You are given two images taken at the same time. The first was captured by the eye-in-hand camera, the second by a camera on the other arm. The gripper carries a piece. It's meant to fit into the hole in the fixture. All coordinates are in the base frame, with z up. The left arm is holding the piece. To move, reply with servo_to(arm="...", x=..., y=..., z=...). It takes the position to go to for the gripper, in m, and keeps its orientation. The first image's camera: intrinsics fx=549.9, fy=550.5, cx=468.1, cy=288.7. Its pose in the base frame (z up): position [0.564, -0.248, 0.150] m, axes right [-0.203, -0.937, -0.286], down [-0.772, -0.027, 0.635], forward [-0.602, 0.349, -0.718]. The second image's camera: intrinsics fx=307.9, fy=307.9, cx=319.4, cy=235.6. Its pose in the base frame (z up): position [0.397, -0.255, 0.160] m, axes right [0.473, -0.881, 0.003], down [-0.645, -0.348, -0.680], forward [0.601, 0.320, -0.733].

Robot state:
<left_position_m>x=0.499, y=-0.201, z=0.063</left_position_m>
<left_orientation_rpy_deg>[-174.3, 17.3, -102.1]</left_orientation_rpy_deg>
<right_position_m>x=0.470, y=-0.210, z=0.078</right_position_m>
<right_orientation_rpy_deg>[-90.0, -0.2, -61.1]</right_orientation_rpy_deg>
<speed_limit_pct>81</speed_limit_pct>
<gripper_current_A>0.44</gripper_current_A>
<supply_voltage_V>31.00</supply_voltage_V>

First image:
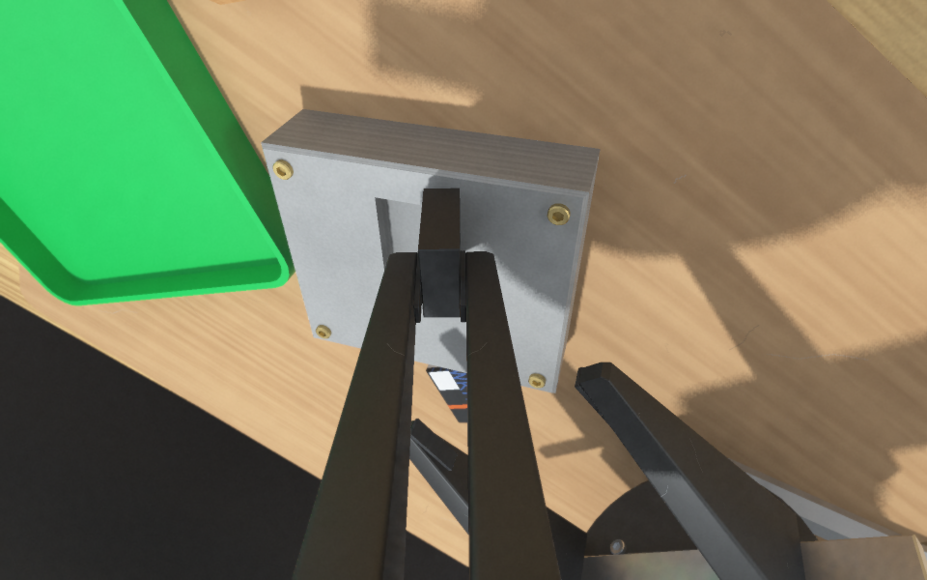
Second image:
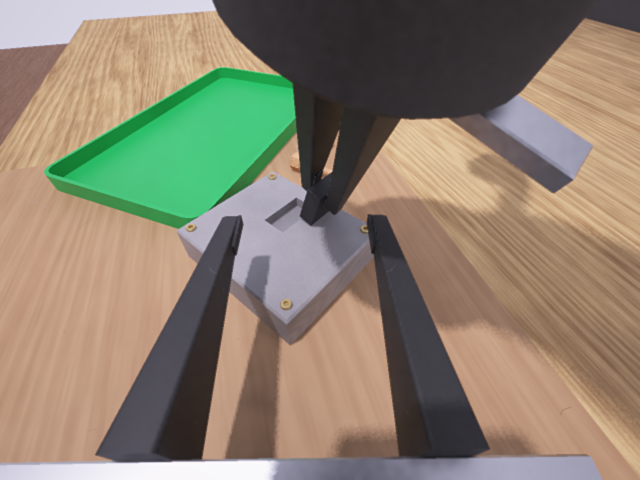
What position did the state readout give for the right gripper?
x=0.470, y=-0.210, z=0.078
